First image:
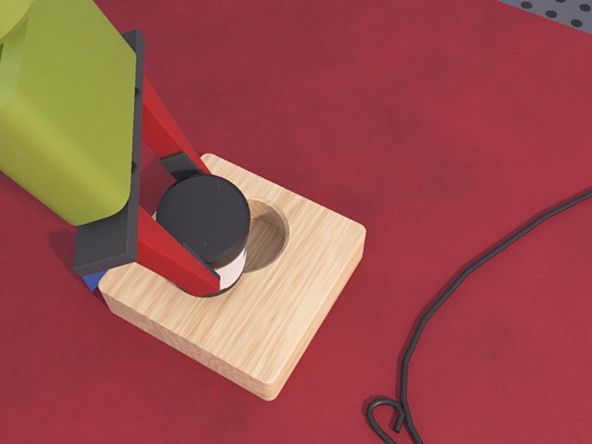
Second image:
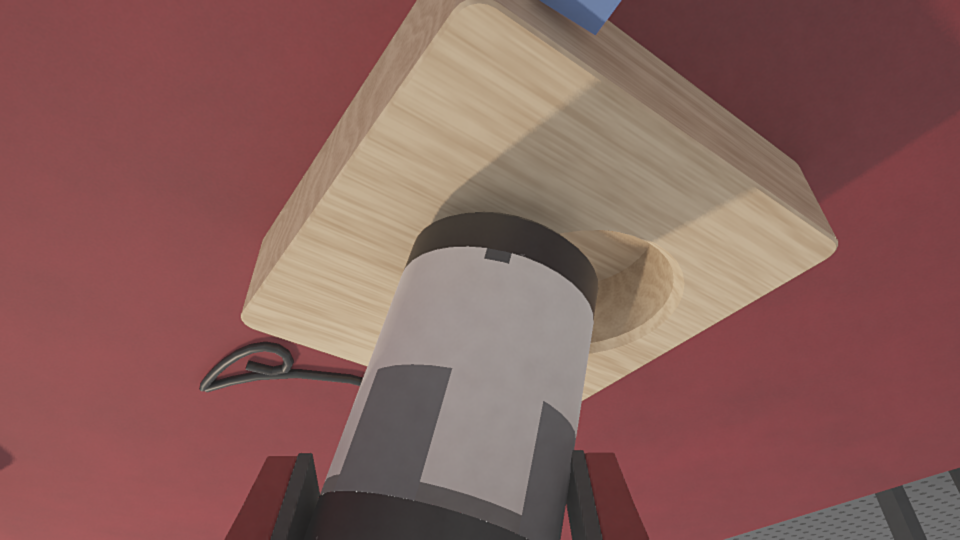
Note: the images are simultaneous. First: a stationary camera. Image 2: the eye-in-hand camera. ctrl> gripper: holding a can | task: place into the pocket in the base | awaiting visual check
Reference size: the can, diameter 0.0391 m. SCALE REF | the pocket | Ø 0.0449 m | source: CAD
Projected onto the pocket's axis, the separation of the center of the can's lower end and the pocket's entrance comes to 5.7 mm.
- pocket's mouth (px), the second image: (579, 300)
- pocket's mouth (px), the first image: (242, 232)
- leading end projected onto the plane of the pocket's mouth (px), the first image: (206, 265)
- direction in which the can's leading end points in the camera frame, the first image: [-0.10, 0.32, 0.94]
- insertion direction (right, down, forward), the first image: [0.01, 0.54, 0.84]
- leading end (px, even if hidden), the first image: (205, 260)
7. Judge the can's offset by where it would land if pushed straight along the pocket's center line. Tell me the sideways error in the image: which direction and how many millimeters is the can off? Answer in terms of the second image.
Left, 16 mm
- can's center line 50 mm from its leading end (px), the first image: (204, 228)
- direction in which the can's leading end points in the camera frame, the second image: [0.23, -0.80, 0.55]
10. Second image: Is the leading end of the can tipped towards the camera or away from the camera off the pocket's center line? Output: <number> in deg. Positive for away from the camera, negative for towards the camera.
-3
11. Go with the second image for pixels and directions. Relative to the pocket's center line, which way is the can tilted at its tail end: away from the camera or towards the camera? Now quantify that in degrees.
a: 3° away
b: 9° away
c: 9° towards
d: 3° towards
a
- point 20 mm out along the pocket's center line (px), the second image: (589, 373)
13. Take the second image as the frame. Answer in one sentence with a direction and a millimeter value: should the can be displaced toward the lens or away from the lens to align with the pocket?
It should be displaced 22 mm away from the lens.
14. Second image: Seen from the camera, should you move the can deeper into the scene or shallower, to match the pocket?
Deeper
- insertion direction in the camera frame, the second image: [-0.01, -0.77, 0.64]
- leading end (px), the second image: (505, 267)
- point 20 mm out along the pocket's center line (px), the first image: (240, 210)
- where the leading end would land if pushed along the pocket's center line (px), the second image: (504, 247)
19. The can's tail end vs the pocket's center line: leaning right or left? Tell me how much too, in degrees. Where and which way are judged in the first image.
right, 4°
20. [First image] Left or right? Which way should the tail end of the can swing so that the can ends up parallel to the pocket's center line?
left
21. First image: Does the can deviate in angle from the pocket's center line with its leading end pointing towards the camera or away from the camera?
away
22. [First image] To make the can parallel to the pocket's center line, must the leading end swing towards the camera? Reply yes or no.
yes
